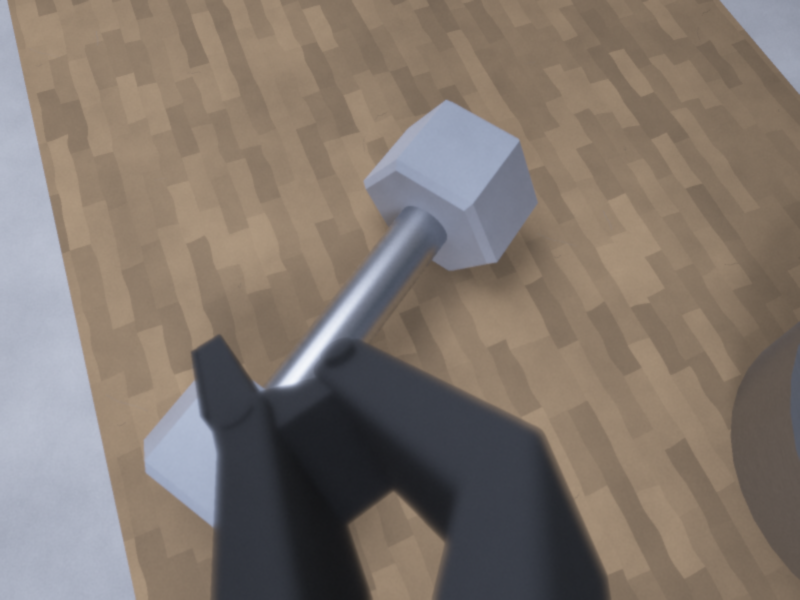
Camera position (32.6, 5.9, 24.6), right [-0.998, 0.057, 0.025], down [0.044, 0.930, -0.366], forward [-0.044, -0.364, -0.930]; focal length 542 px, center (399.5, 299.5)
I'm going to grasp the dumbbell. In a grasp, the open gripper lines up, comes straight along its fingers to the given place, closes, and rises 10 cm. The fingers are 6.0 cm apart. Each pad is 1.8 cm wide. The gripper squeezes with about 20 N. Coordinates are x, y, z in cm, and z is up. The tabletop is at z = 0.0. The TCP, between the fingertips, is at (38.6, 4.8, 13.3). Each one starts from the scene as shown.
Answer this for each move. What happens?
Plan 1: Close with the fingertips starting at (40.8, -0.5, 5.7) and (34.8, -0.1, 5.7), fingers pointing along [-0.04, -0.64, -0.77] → It slips out of the fingers as they lift.
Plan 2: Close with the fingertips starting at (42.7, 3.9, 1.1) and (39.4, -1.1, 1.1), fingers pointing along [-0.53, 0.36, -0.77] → The fingers miss it, and close on air.
